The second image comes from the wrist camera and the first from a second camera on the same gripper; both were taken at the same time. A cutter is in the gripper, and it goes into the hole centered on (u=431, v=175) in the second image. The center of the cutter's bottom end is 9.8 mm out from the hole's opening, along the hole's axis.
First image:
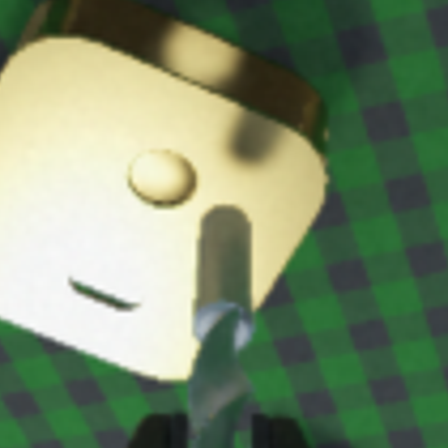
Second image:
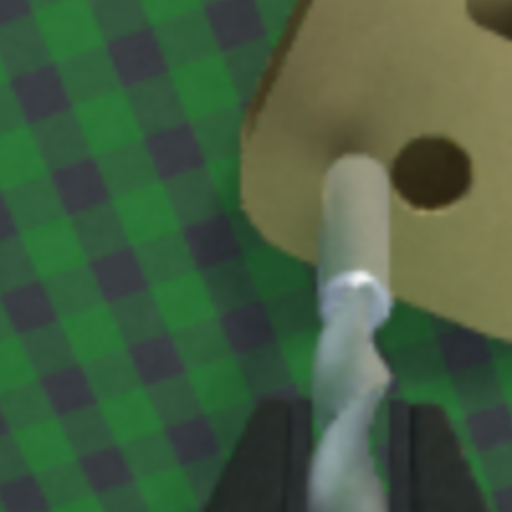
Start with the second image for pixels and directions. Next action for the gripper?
Swing the cutter's rear end 7 deg to the right and 7 deg toward the viewer, pivoting on its leading end. Move the cutter 11.3 mm to the right and 6.0 mm away from the viewer. Then push it straight in.
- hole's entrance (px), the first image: (162, 179)
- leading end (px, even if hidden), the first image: (224, 225)
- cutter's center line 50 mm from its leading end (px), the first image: (220, 382)
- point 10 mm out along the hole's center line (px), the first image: (155, 210)
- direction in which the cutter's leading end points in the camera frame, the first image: [0.00, -0.53, 0.85]
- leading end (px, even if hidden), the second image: (356, 180)
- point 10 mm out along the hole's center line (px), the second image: (439, 195)
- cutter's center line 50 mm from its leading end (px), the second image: (351, 370)
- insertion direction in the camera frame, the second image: [-0.08, -0.39, 0.92]
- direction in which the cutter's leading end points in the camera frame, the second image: [0.00, -0.53, 0.85]
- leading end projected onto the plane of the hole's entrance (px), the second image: (352, 161)
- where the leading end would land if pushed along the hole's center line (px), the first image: (229, 194)
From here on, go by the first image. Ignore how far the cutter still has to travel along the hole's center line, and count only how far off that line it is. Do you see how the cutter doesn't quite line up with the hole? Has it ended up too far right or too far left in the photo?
It's ended up too far right.
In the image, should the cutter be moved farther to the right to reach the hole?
No
